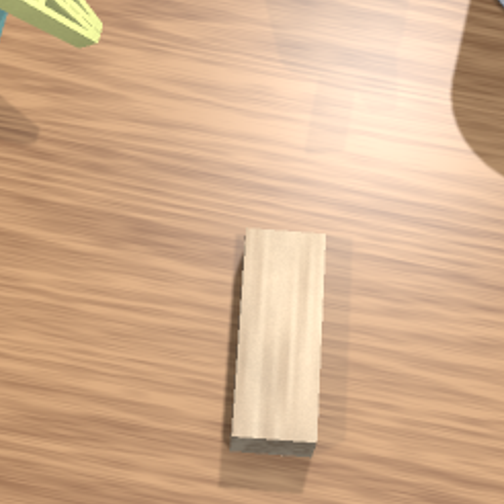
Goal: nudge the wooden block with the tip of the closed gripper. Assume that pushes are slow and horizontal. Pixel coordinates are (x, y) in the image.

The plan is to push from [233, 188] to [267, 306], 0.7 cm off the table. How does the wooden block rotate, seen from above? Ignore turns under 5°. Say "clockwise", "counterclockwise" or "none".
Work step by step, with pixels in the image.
In the image, it goes mostly down.
The center of mass is at [278, 341].
The push's line passes through the center of mass.
Pushing down, through the center of mass, slides it with almost no turn.
Answer: none
